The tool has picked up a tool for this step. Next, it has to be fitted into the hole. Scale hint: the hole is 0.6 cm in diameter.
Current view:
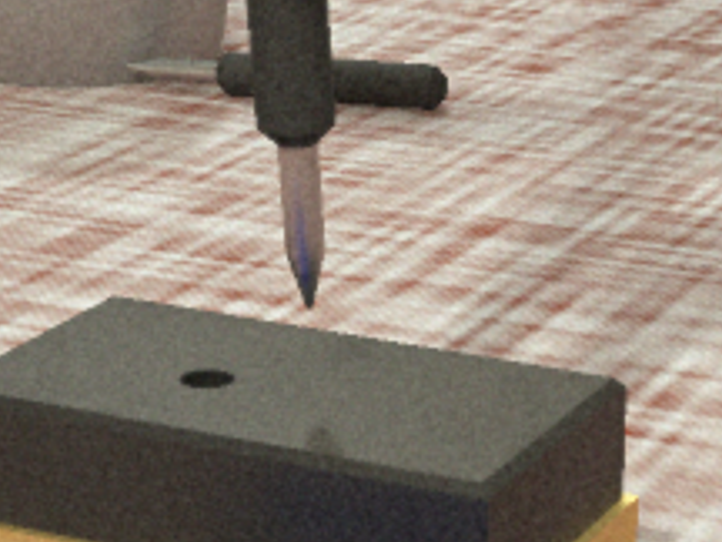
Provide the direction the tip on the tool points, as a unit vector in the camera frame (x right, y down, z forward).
[0.04, 0.93, 0.37]

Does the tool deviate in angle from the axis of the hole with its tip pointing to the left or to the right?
Right

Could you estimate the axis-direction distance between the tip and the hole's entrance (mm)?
8.9 mm

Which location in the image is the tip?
(309, 309)

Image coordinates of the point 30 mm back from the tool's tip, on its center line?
(289, 26)

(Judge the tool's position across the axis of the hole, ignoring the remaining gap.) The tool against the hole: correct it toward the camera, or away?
away

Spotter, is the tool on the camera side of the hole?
Yes

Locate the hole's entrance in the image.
(207, 379)

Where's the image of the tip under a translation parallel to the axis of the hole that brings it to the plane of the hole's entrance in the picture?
(310, 388)
